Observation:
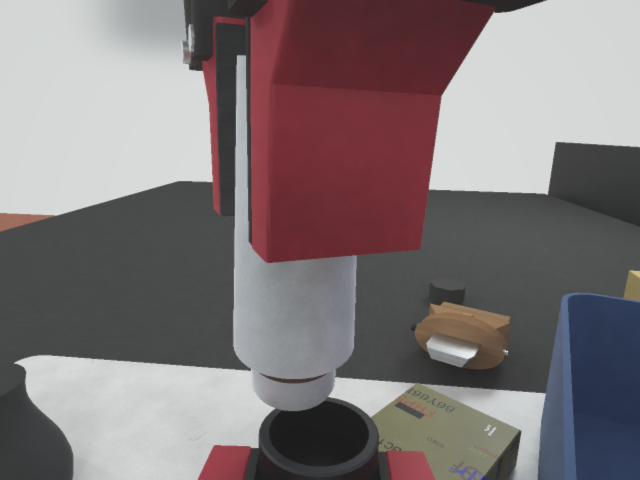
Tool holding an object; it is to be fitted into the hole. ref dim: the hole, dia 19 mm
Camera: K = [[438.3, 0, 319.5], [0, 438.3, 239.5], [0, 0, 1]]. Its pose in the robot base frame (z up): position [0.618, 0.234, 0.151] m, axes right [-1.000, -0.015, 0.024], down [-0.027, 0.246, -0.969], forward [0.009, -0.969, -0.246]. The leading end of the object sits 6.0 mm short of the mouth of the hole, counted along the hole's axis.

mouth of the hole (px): (318, 429)
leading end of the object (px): (293, 382)
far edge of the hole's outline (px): (318, 400)
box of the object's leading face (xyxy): [253, 358, 332, 410]
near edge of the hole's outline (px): (319, 466)
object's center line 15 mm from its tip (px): (294, 317)
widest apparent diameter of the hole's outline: 100 px
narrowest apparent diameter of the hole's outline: 66 px
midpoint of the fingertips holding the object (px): (297, 224)
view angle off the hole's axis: 53°
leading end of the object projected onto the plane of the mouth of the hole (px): (293, 408)
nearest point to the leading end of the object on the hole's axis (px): (319, 401)
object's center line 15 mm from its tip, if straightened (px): (294, 312)
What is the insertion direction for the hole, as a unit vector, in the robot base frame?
[0.00, 0.01, -1.00]
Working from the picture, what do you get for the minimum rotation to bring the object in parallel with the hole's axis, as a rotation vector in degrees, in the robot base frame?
[8, 1, 0]
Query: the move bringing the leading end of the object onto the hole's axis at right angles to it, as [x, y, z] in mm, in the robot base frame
[-5.4, 6.3, 0.1]
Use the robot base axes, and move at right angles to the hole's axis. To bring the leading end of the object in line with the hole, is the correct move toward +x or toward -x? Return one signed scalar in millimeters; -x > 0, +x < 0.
+5.4
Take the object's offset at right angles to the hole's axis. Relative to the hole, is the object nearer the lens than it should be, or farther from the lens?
Farther
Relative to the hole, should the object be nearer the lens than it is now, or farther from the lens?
Nearer
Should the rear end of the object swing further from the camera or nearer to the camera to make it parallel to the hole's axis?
further
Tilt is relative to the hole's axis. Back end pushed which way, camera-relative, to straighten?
Away from the camera.
